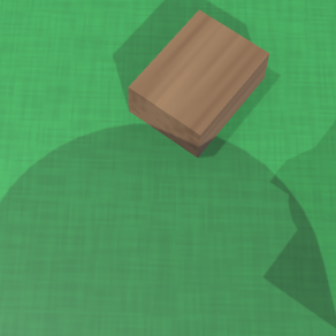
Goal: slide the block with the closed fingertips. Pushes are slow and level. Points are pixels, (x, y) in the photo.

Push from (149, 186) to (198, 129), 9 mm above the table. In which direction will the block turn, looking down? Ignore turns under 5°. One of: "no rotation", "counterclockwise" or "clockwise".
counterclockwise
